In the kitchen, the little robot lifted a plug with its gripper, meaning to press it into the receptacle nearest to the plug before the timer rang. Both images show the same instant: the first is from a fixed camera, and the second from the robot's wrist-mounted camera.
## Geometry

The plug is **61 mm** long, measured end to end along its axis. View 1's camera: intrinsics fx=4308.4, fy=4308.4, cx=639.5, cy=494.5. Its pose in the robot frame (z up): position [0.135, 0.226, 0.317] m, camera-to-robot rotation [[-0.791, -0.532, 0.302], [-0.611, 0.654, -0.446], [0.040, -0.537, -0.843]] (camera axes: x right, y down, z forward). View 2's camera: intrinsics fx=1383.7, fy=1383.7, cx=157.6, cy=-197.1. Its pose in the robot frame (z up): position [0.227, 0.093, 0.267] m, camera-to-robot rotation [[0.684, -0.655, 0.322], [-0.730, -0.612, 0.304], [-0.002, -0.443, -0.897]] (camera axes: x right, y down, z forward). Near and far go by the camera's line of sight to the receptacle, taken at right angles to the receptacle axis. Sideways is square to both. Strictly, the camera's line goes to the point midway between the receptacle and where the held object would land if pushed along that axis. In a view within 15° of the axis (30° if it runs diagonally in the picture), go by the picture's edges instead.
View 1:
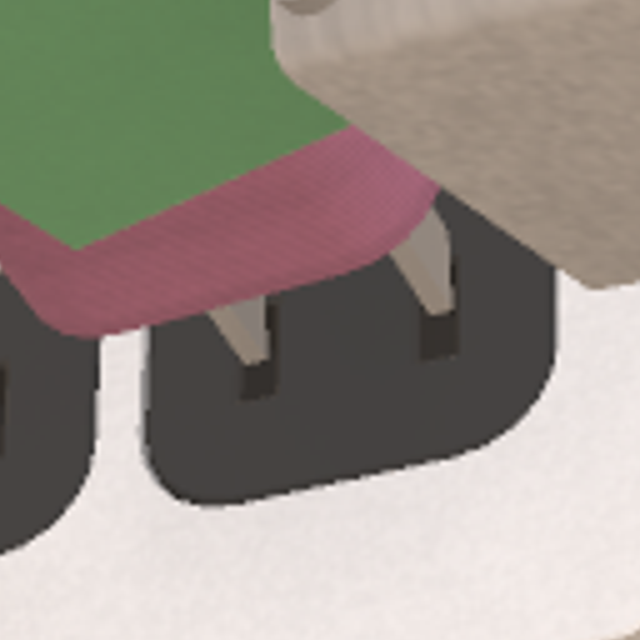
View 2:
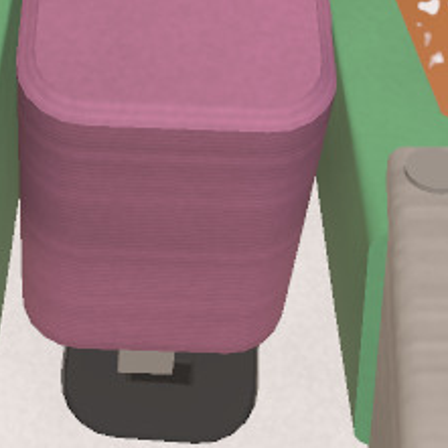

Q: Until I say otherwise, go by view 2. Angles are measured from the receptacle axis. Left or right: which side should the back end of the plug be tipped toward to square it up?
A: Left
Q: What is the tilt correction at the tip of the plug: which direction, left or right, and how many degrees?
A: Right, 2°
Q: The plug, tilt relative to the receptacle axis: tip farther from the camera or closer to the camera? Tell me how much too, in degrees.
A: Farther, 1 degree
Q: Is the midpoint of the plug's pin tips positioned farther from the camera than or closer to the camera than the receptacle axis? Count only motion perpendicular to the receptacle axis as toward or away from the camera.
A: Closer
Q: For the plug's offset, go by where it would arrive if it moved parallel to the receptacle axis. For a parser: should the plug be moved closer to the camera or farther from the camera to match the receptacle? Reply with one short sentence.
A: It should be moved farther from the camera.
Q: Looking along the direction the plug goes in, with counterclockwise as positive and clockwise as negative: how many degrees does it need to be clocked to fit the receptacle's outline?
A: -3°
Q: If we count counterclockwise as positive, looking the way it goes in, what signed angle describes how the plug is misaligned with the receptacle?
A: 3°
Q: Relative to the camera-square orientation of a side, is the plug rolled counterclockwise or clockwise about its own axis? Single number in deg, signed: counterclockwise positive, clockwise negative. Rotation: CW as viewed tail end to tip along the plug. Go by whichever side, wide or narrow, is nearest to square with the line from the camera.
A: 5
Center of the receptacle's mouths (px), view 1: x=346, y=329
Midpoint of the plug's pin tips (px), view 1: x=348, y=301
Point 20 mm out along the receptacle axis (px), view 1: x=220, y=158
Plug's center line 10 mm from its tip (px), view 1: x=288, y=211
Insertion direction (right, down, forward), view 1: [0.33, 0.50, 0.80]
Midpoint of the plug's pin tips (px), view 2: x=145, y=316
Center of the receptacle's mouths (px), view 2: x=163, y=320
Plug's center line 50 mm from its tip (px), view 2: x=170, y=65
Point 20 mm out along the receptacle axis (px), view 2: x=167, y=234
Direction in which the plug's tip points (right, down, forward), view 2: [-0.05, 0.73, 0.68]
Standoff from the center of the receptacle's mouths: 6 mm
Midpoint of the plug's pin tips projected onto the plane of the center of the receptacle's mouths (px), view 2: x=144, y=339
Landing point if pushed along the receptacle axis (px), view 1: x=382, y=347
